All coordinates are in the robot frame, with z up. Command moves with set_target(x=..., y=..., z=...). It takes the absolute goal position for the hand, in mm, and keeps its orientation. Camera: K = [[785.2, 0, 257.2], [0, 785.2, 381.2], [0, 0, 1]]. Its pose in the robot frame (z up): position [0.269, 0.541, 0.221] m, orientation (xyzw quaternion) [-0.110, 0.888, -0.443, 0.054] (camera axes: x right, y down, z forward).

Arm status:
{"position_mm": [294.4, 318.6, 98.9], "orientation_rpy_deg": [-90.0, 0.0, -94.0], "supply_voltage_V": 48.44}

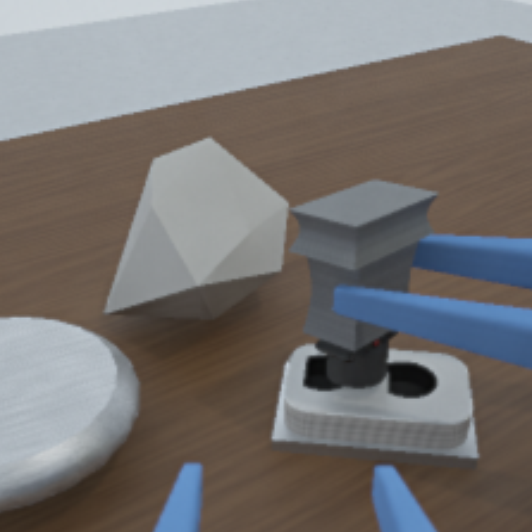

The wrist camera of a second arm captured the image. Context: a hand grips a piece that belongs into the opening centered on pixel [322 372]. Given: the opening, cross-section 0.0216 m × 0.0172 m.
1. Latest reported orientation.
[-90.0, 0.0, -94.0]
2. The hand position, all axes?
[294.4, 318.6, 98.9]
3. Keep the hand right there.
set_target(x=294.4, y=318.6, z=98.9)
